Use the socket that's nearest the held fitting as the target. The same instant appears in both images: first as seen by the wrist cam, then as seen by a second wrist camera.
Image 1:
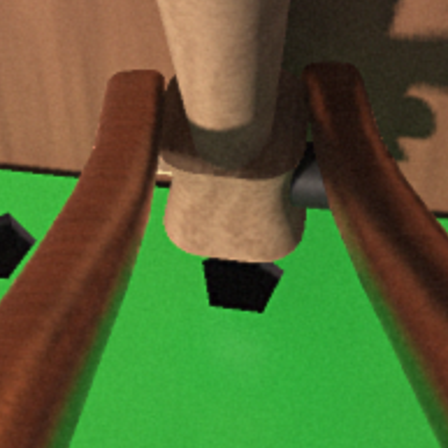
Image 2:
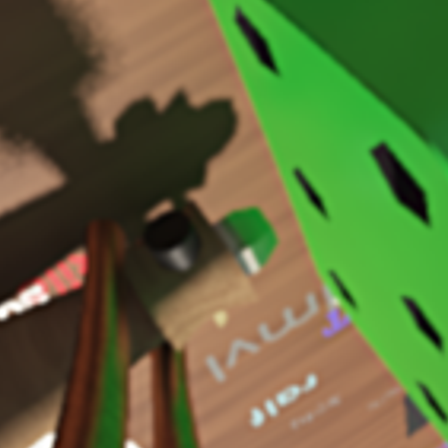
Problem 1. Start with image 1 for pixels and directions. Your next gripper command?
It's lined up and straight, so guide it straight in.

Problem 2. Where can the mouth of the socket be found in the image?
(240, 277)

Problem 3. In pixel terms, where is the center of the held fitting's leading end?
(239, 238)

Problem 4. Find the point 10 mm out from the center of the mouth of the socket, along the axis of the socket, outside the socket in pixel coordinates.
(238, 234)

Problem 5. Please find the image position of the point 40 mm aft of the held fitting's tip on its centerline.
(228, 24)

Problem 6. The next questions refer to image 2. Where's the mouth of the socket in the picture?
(310, 192)

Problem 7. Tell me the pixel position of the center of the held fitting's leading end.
(266, 222)

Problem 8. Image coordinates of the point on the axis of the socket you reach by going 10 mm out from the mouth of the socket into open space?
(262, 224)

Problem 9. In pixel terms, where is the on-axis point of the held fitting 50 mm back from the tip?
(21, 375)

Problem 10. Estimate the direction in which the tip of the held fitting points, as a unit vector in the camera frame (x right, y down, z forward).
[0.84, -0.54, 0.05]

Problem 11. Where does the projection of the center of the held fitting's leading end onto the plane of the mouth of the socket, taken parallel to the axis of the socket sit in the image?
(310, 192)

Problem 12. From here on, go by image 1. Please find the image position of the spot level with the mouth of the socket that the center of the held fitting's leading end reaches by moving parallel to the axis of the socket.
(241, 278)
